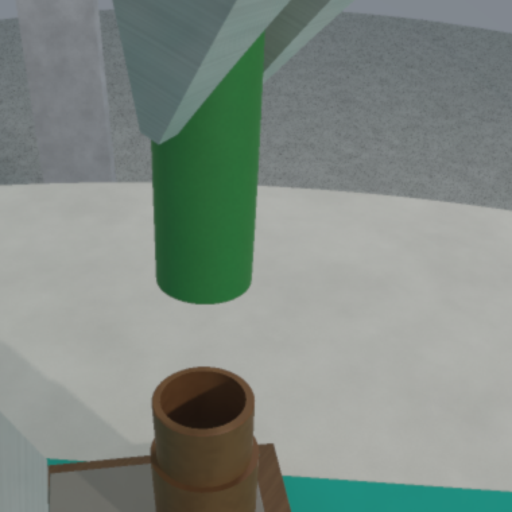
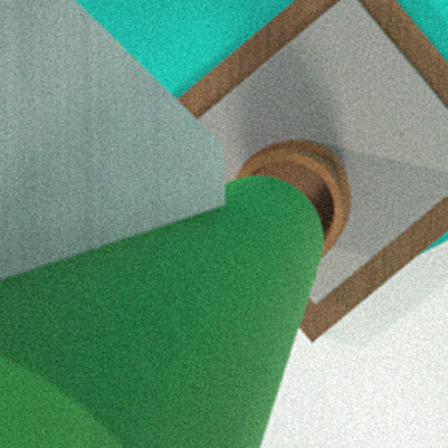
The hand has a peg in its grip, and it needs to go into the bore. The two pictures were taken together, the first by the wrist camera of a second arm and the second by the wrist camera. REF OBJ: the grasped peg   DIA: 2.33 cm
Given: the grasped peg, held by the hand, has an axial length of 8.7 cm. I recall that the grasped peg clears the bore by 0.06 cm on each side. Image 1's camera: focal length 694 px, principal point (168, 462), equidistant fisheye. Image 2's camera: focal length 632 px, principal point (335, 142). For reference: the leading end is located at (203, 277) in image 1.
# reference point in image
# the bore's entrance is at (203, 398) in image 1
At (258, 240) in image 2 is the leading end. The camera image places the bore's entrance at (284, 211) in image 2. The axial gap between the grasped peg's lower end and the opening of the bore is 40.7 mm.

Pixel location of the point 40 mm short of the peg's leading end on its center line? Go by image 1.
(205, 123)
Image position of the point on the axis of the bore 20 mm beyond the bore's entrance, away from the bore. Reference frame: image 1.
(201, 342)
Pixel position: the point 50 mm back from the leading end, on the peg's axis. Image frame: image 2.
(174, 330)
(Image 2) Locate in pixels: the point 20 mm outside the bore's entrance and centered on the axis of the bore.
(276, 223)
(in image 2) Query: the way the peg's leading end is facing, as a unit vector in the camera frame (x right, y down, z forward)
[0.04, -0.02, 1.00]
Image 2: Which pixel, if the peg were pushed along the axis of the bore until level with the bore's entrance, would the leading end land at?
(279, 211)
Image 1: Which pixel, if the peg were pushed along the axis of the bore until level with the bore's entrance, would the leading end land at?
(207, 400)
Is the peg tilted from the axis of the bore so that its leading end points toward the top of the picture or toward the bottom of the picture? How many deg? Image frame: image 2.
0°
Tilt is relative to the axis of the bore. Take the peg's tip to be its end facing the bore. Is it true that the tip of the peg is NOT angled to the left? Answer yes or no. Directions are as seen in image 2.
yes
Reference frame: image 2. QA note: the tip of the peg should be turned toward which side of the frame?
Left
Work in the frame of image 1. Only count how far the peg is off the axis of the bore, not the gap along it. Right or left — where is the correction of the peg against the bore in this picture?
Left
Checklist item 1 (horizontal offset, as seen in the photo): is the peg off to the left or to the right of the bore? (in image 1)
Right
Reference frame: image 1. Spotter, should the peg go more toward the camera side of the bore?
No
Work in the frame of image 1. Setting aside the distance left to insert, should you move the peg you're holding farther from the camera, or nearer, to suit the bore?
Farther
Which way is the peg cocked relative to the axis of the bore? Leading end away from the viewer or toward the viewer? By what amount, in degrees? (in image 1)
away, 1°
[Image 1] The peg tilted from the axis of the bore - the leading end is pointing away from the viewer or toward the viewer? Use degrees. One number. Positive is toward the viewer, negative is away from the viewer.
-1
